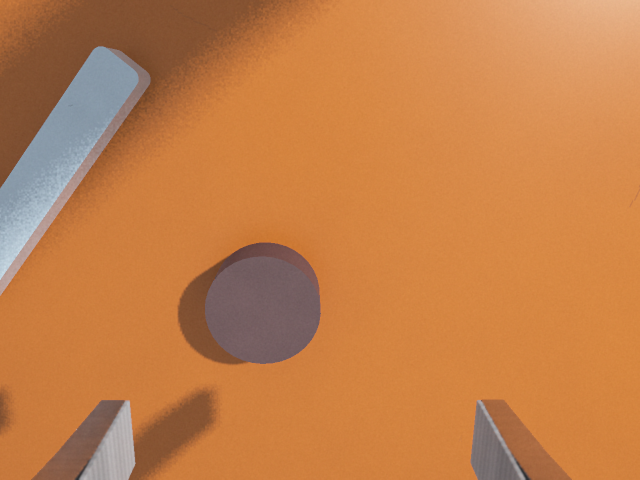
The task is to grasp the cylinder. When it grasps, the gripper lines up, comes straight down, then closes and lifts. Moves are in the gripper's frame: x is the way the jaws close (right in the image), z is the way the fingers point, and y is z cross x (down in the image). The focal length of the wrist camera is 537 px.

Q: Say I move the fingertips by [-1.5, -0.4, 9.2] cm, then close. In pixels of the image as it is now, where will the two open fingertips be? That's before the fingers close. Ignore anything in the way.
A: [164, 282] and [368, 283]

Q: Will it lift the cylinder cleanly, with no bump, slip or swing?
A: No

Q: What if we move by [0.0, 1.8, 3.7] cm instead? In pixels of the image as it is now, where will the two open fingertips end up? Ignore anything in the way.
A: [174, 411] and [433, 411]

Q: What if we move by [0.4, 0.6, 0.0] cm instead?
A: [153, 452] and [489, 451]

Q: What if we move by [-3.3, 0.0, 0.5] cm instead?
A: [2, 420] and [335, 419]

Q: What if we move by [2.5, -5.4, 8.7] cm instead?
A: [264, 161] and [484, 163]

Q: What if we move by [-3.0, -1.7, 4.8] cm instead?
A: [79, 293] and [339, 295]
